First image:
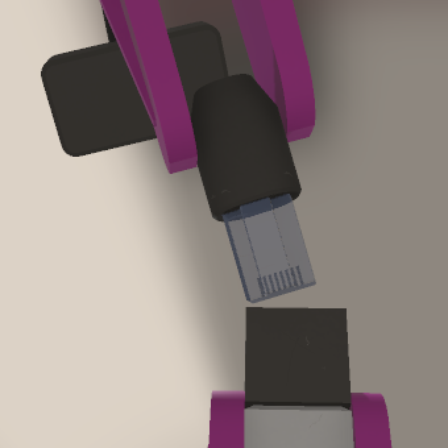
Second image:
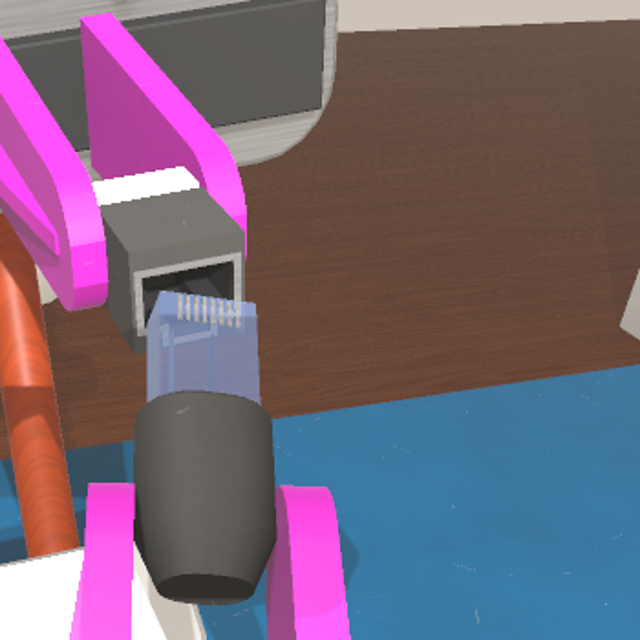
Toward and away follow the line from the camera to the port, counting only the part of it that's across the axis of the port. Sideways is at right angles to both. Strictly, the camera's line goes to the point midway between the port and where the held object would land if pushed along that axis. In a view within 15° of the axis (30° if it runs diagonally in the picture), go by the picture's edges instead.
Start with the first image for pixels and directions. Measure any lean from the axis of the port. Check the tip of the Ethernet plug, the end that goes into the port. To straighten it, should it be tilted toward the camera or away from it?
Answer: Toward the camera
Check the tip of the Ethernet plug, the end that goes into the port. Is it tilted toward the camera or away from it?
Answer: Away from it
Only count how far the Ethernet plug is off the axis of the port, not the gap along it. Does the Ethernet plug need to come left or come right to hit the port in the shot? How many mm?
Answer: Right, 2 mm
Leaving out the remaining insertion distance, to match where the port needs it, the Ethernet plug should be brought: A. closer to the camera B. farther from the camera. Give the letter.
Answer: A
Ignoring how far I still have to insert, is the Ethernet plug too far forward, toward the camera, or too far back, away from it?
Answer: It's too far back.
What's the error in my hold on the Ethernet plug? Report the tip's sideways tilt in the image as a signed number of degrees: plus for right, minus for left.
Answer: 15°
